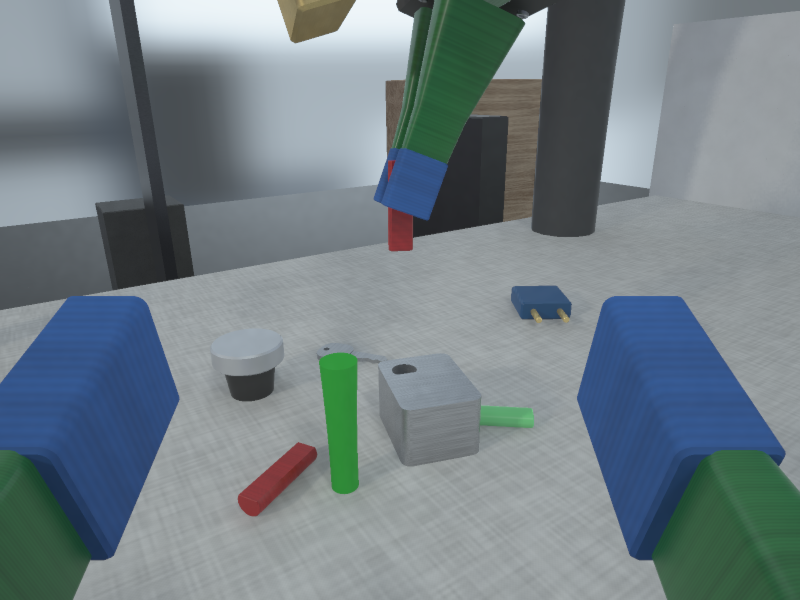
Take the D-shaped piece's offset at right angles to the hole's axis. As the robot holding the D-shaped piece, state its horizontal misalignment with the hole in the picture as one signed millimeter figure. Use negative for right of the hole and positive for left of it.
+1.1 mm
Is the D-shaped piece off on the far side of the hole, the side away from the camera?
Yes
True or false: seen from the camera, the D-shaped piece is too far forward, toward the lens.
False
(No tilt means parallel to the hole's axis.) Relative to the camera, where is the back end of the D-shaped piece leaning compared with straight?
Away from the camera
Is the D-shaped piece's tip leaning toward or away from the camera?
It's leaning toward the camera.
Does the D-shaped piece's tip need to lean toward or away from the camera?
It needs to lean away from the camera.
